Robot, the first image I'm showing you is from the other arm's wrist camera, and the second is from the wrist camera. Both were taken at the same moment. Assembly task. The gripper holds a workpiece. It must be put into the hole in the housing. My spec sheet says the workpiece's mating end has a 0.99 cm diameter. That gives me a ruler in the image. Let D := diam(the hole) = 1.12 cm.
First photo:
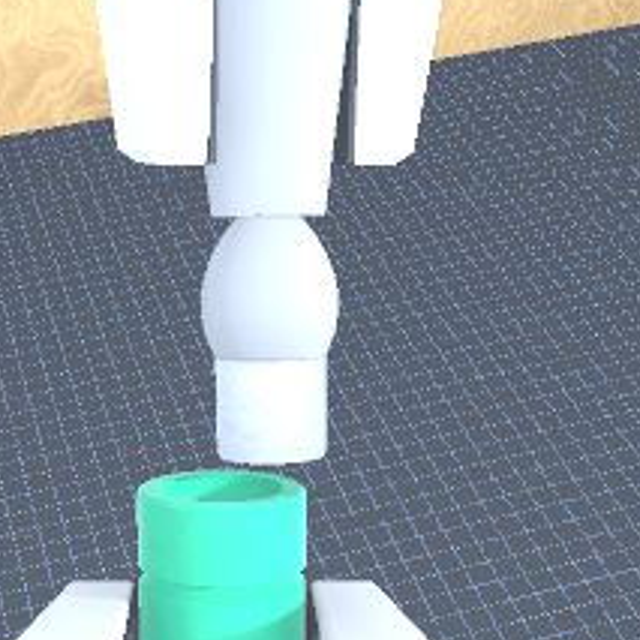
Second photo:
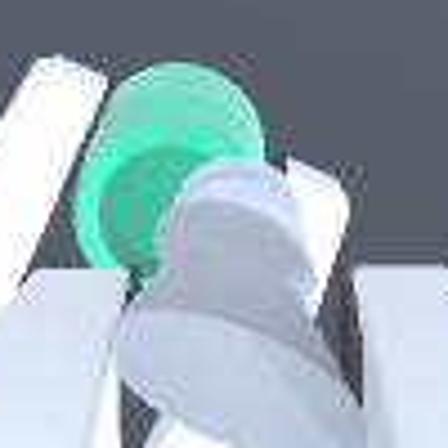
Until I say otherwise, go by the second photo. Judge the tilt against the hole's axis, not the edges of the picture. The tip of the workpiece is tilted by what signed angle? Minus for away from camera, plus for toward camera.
-3°
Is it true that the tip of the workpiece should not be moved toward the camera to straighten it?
No
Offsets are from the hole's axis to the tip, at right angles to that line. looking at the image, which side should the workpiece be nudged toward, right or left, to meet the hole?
left
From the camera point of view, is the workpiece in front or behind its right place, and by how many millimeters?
In front, 1 mm
